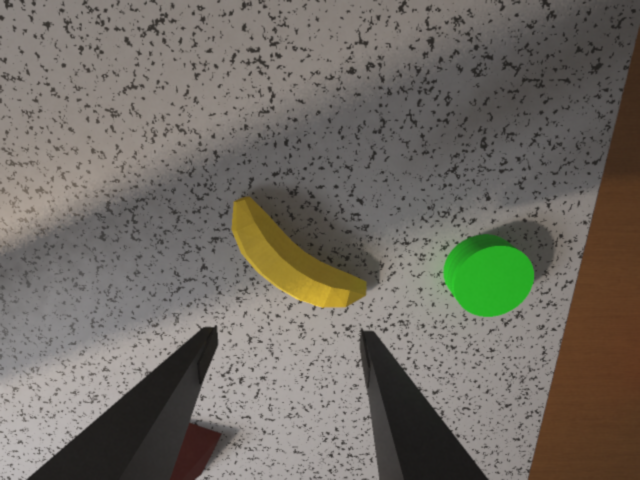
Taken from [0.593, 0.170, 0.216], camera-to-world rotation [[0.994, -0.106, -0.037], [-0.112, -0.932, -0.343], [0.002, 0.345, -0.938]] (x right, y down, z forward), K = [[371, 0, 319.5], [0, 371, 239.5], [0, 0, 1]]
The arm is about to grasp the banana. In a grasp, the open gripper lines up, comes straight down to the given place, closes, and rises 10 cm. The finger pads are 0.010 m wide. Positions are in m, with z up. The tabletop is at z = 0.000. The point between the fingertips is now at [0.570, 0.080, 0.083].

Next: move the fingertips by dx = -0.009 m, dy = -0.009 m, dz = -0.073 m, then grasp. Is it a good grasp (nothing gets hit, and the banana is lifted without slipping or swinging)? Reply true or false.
false

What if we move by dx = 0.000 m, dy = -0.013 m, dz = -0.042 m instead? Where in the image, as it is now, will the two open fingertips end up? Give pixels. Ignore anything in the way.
[242, 308] and [353, 311]

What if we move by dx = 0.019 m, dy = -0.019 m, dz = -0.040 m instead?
[279, 317] and [390, 320]

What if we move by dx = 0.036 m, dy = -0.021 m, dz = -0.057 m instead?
[311, 301] and [414, 304]

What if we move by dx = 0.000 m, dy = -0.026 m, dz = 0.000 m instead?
[230, 383] and [365, 386]
